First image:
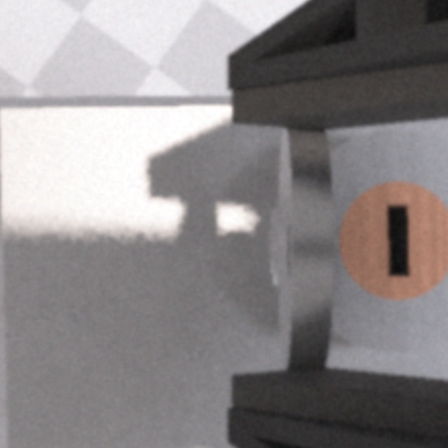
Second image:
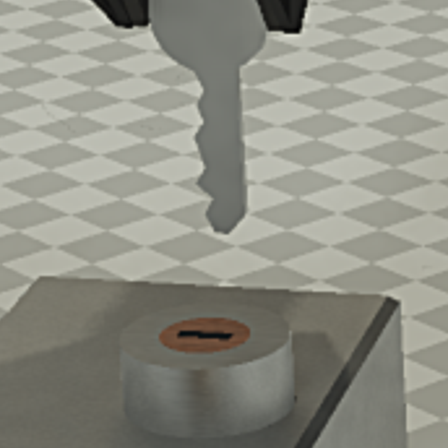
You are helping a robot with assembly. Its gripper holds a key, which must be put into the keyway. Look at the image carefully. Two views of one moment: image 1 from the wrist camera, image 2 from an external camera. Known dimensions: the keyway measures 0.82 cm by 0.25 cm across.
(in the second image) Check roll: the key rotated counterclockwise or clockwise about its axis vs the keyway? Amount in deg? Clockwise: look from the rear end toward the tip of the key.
1° clockwise
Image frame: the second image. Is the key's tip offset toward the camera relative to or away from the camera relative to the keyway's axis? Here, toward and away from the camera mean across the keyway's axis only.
away
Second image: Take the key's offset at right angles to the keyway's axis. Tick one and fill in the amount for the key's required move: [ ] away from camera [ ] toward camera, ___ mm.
Toward camera, 13.6 mm
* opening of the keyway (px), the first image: (398, 240)
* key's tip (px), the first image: (278, 247)
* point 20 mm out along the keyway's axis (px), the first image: (428, 240)
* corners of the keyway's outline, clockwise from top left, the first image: (386, 205), (408, 204), (410, 276), (388, 277)
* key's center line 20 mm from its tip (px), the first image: (291, 248)
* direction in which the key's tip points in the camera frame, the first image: [-0.12, 0.00, 0.99]
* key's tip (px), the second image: (223, 231)
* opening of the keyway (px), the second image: (204, 335)
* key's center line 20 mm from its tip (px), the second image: (215, 105)
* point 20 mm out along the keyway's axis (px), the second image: (196, 207)
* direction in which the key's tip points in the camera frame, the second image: [0.07, 0.97, 0.25]
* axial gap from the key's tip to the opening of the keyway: 10.9 mm
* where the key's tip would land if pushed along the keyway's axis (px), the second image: (228, 299)
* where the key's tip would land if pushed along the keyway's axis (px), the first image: (273, 247)
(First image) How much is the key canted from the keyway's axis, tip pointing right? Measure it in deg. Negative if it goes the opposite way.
0
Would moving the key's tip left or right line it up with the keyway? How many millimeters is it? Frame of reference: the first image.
14.1 mm right
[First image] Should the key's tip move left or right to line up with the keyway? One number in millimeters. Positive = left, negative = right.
-14.1
